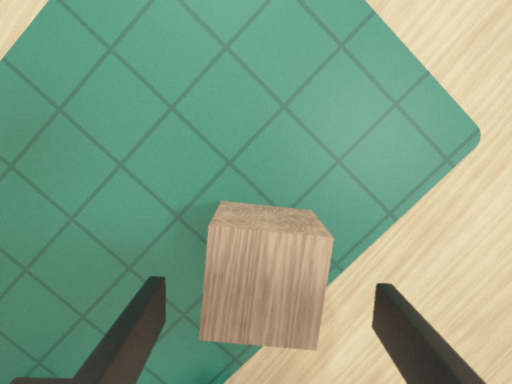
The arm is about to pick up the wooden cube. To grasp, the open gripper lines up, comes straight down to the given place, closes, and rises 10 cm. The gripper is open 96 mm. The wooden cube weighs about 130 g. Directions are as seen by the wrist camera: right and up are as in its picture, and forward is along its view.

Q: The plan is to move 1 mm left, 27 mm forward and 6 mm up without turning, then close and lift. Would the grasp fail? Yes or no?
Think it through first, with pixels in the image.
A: Open fingertips: [177, 270] and [351, 275]
Their height above the table: 41 mm
Way in: clear.
The fingers overlap it by 19 mm from their tips.
Width at the pads: 61 mm
Once gripped, the pads press on it head-on.
Weight: about 130 g
Center of mass: [262, 266], 1 mm horizontally from the middle of where it's gripped
The pads can hold that.
Answer: No
